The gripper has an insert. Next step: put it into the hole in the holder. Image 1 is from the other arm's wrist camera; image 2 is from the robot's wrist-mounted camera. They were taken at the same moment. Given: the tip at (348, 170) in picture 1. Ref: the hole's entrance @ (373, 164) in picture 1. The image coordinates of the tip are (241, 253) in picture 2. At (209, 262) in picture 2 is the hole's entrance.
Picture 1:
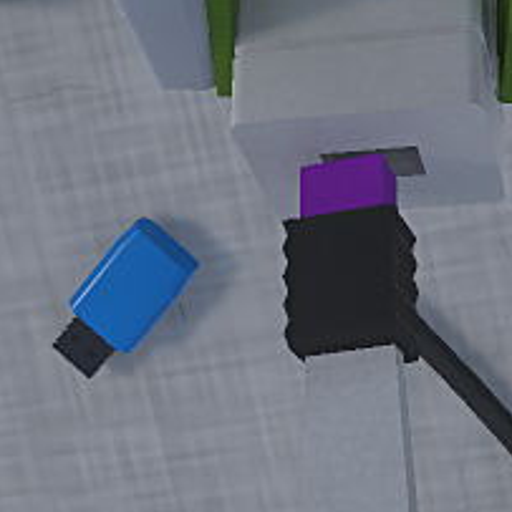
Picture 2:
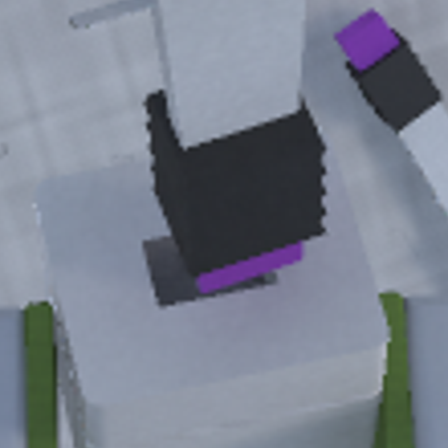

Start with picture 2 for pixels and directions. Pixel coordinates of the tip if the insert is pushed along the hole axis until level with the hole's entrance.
(241, 255)
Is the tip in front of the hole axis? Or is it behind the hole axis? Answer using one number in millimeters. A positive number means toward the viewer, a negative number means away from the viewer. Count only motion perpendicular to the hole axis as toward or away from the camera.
-1
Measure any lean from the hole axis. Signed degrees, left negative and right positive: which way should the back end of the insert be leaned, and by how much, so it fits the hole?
+2°
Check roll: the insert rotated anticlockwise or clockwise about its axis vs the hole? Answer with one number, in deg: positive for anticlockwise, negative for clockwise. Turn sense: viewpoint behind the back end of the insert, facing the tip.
7
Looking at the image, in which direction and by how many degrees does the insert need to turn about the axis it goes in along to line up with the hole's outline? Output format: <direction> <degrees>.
clockwise 7
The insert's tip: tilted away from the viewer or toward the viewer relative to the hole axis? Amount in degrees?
Toward, 1 degree
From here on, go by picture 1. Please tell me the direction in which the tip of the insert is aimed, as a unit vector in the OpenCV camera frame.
[-0.04, -0.93, 0.38]
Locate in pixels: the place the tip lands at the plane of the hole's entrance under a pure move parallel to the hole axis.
(348, 166)
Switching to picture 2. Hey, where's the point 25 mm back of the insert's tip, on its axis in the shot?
(230, 46)
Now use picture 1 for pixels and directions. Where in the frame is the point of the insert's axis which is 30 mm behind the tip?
(359, 503)
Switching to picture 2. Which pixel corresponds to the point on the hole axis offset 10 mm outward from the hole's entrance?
(209, 187)
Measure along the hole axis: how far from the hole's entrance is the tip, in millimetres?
0 mm
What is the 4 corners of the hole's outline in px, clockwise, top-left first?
(141, 241), (260, 217), (279, 283), (158, 308)
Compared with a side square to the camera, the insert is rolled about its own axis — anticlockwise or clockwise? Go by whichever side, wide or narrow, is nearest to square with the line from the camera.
Anticlockwise
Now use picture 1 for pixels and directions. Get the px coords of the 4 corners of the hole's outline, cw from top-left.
(319, 154), (416, 145), (426, 174), (332, 182)
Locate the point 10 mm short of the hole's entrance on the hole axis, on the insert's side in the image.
(373, 269)
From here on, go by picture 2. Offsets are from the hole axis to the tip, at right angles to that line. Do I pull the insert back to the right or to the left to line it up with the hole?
left
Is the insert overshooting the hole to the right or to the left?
right
